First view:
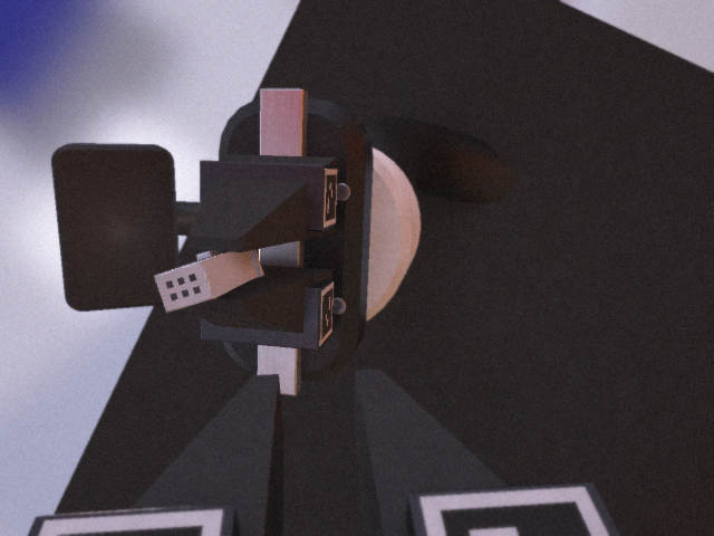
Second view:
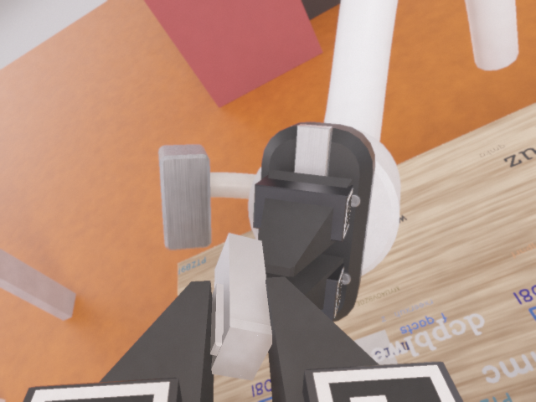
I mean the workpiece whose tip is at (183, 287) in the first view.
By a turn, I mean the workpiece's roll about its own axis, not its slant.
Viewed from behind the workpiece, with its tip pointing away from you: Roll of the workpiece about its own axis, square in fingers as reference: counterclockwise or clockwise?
clockwise
